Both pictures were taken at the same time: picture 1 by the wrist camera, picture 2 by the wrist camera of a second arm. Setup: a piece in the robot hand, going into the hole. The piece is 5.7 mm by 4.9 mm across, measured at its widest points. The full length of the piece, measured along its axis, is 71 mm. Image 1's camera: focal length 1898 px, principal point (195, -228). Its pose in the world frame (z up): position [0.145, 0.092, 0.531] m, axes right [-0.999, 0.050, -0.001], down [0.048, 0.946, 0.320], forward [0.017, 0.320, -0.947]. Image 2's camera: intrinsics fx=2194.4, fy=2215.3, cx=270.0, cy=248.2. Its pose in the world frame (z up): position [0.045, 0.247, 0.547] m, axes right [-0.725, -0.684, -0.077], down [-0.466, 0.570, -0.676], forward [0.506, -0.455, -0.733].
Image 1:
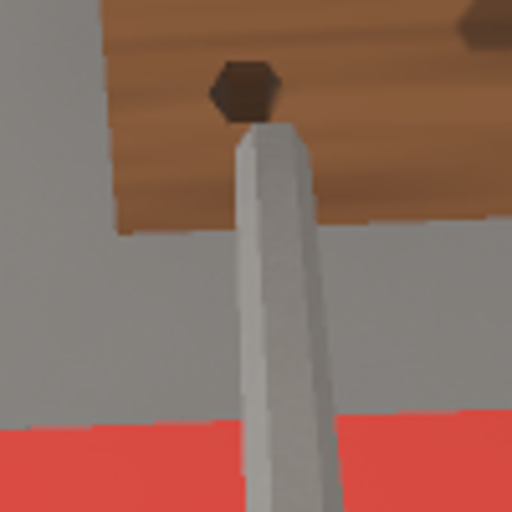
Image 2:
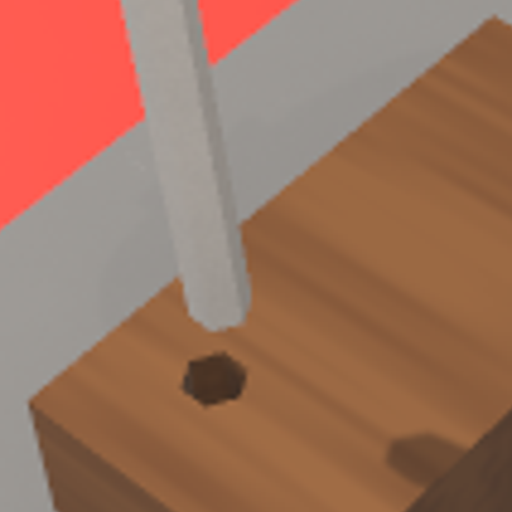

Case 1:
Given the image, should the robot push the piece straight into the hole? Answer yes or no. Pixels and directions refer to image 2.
No. Tilt the piece's back end 2.2° to the right, pivoting on its tip. Turn it 2.9° anticlockwise, as seen from its back end. Move the piece 1 mm to the left and 1 mm further from the camera. Then guide it straight in.
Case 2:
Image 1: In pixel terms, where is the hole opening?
(247, 92)
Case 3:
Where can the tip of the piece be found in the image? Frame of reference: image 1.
(271, 149)
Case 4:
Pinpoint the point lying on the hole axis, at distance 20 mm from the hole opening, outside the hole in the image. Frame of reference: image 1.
(254, 227)
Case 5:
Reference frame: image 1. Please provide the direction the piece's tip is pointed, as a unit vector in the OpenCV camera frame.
[0.00, -0.36, 0.93]
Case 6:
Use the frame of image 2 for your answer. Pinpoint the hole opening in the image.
(214, 379)
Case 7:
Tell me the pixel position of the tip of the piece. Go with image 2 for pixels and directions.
(221, 309)
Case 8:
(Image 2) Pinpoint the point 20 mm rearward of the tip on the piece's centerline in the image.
(189, 151)
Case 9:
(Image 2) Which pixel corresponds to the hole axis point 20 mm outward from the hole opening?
(191, 227)
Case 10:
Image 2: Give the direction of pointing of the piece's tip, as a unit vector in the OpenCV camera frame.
[0.11, 0.65, 0.75]
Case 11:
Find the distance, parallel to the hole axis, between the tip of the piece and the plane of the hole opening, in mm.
10 mm
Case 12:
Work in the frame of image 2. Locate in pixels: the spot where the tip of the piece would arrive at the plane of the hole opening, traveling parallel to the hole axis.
(232, 384)
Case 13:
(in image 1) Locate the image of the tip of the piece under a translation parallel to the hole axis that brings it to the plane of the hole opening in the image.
(267, 84)
